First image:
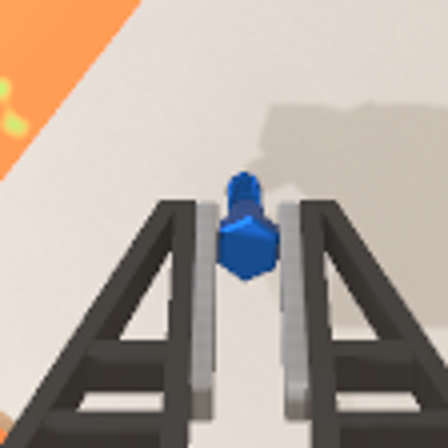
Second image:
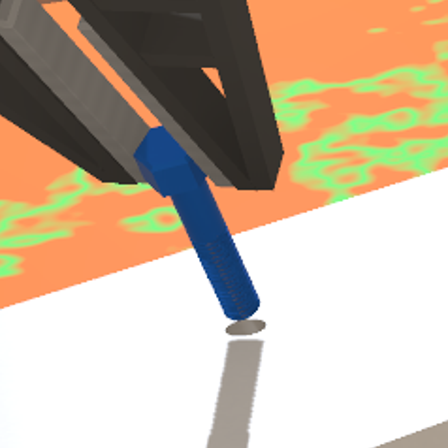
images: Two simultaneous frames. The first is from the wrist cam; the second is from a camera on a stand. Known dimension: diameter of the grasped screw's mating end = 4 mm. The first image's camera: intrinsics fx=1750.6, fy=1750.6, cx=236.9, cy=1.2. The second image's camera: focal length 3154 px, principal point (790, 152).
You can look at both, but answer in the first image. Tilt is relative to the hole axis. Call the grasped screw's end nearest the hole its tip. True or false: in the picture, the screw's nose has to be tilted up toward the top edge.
False
